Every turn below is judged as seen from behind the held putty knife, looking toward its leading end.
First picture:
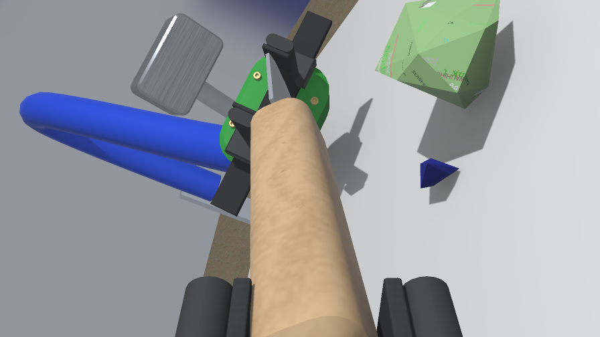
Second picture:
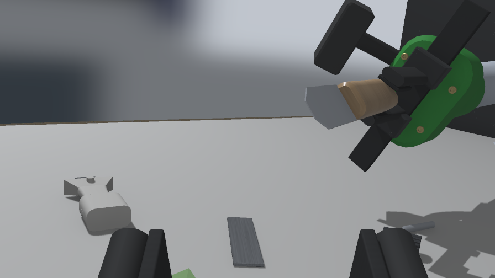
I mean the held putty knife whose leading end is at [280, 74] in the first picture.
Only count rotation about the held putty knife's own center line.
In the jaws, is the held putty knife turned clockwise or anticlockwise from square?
Anticlockwise
